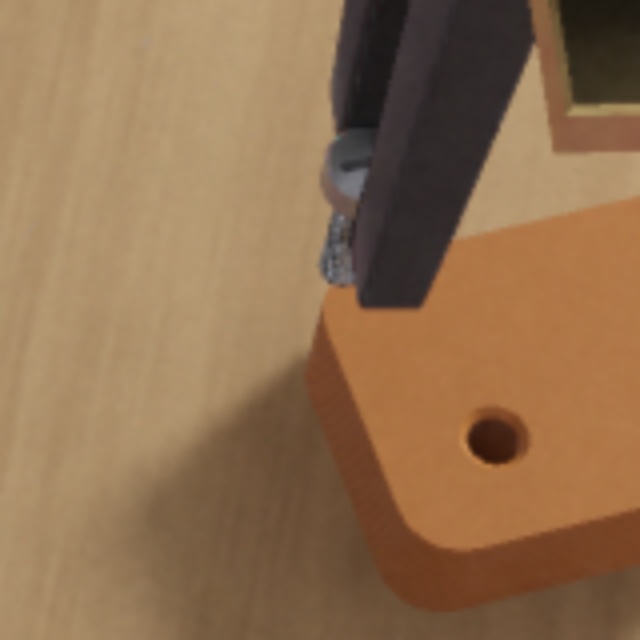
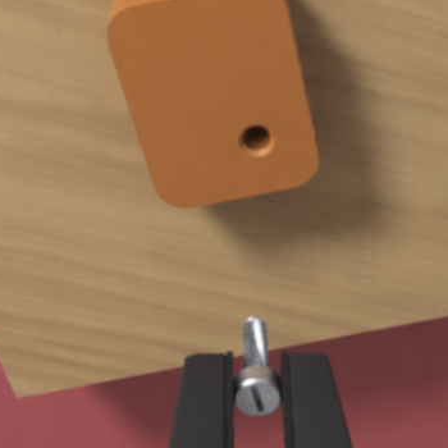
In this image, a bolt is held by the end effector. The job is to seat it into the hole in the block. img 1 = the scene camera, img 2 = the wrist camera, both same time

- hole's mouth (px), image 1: (494, 437)
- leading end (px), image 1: (340, 268)
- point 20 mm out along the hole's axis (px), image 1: (530, 332)
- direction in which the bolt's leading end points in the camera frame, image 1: [-0.02, 0.54, 0.84]
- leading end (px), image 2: (254, 326)
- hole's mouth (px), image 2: (256, 140)
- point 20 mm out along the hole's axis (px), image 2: (260, 198)
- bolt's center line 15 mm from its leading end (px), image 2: (257, 384)
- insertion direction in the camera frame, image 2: [-0.06, -0.60, 0.80]
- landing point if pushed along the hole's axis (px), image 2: (250, 226)
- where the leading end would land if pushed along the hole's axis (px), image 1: (294, 433)
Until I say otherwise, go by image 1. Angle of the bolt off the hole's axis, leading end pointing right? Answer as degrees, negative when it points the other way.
0
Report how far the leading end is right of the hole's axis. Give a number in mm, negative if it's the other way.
-17.4
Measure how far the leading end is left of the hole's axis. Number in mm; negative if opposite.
+17.4
